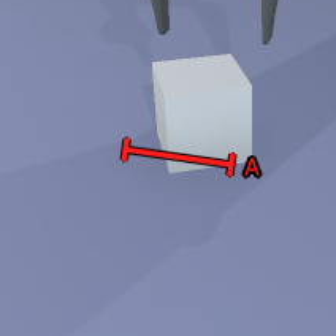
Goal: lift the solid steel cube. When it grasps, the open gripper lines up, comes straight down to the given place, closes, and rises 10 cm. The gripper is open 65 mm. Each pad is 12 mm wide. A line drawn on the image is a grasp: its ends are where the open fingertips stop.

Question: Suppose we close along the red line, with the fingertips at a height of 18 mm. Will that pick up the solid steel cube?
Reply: No.
